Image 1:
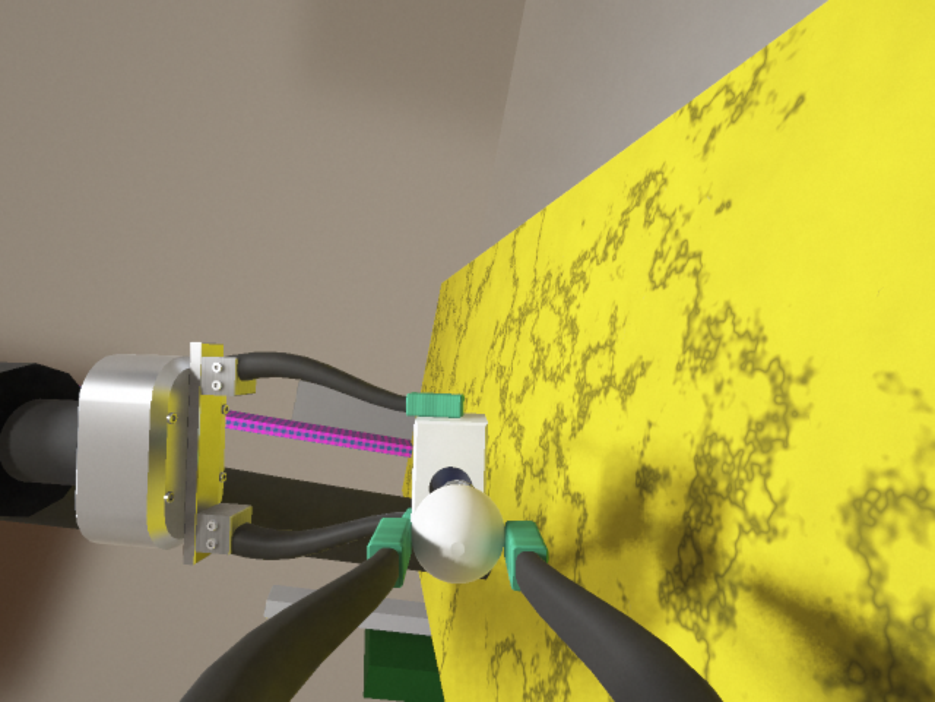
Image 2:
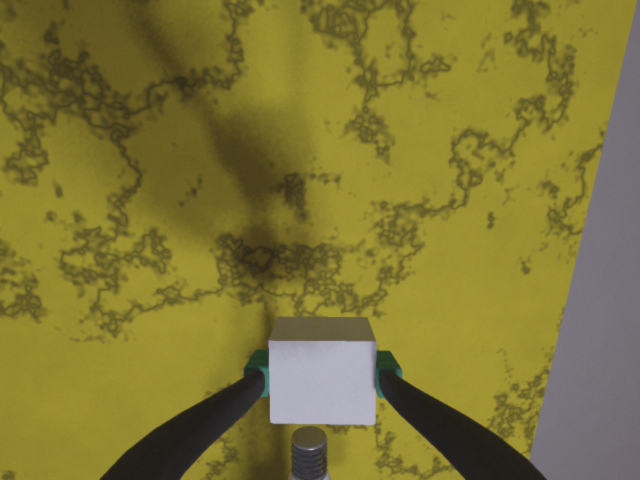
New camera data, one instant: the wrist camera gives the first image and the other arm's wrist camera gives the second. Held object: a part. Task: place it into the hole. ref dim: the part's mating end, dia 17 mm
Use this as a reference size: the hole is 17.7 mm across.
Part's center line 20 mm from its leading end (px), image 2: (309, 476)
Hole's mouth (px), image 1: (450, 488)
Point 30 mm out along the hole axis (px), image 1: (449, 509)
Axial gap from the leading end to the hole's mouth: 17 mm
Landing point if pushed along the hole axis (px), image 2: (308, 400)
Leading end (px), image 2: (309, 436)
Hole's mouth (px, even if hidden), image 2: (309, 404)
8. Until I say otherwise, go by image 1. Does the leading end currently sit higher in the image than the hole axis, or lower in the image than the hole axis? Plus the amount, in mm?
Lower, 1 mm
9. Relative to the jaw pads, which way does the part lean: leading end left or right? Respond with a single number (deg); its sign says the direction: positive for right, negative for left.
0
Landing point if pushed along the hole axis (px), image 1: (458, 490)
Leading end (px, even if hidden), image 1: (458, 501)
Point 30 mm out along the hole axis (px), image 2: (310, 466)
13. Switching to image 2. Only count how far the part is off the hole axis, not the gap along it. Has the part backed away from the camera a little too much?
Yes
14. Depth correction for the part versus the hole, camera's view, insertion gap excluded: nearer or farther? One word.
nearer
